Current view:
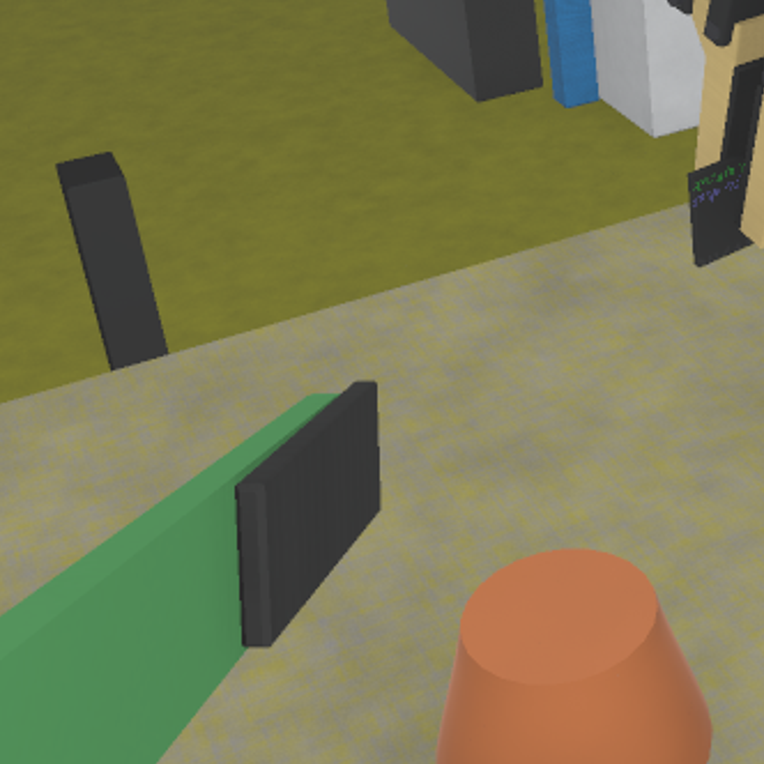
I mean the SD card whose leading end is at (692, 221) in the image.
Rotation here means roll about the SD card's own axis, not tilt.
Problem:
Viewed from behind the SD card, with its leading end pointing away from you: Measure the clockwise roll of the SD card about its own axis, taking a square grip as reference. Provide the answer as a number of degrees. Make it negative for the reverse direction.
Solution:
16
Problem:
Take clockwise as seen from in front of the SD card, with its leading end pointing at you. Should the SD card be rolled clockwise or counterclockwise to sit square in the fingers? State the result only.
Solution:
clockwise
